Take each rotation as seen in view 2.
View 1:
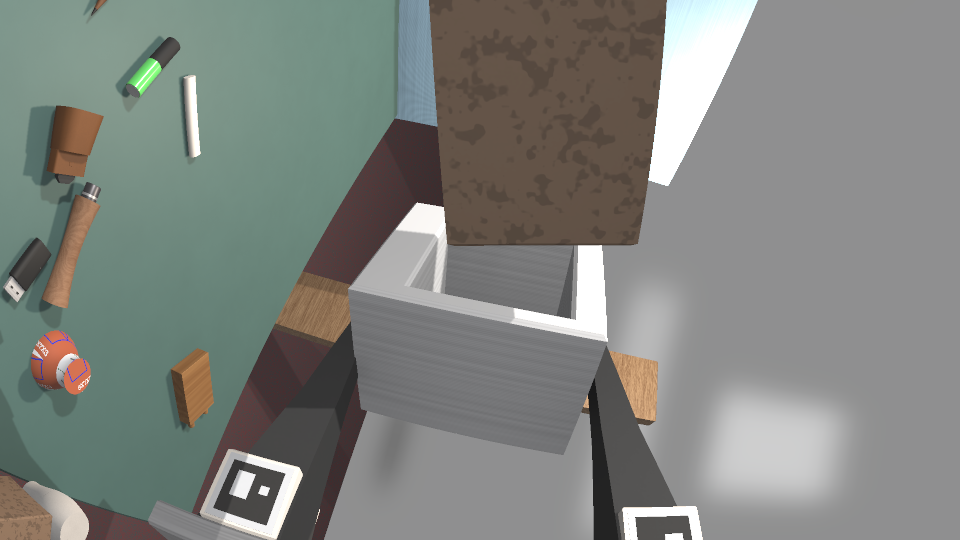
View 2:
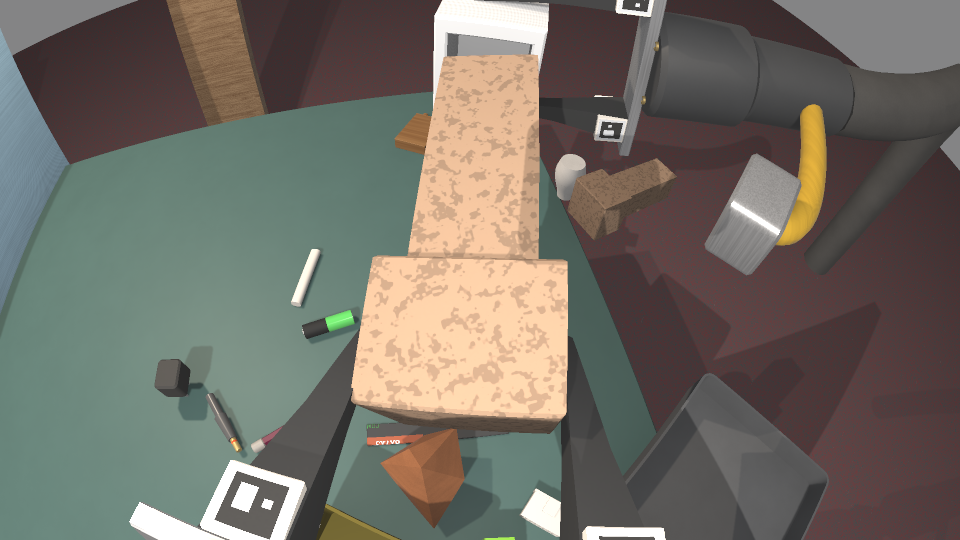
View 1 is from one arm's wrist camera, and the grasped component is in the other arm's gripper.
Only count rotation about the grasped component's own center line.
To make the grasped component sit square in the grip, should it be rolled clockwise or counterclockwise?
clockwise

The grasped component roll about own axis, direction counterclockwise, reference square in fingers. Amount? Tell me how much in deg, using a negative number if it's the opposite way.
9
